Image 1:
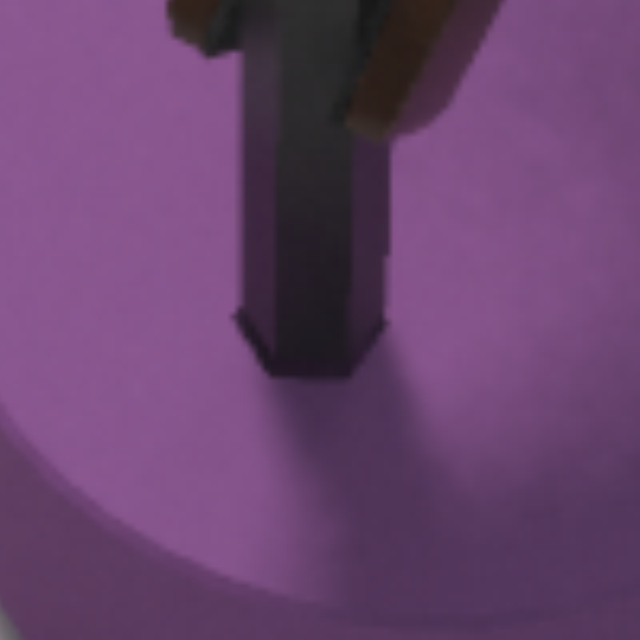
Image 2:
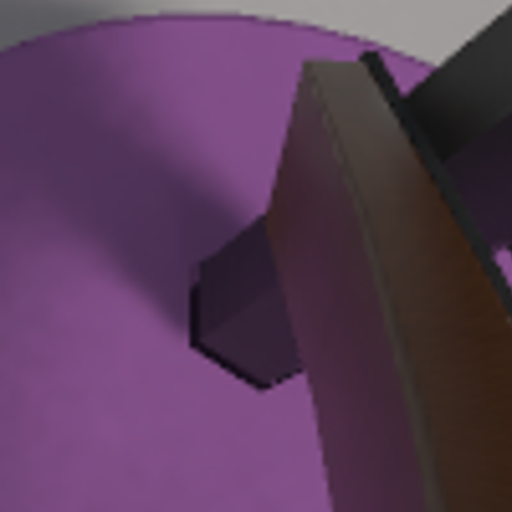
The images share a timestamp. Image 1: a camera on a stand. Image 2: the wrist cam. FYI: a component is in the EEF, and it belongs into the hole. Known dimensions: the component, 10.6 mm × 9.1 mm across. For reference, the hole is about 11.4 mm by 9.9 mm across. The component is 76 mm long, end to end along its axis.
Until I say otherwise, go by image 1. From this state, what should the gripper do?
It's lined up and straight, so guide it straight in.
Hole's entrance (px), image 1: (310, 320)
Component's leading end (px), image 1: (313, 307)
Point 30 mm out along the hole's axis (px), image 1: (313, 89)
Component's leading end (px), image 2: (264, 310)
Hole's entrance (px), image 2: (259, 312)
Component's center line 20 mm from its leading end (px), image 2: (362, 240)
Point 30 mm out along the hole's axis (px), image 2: (413, 201)
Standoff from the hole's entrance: 1.5 mm
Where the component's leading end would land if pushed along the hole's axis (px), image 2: (258, 315)
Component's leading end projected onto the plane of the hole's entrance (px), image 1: (313, 318)
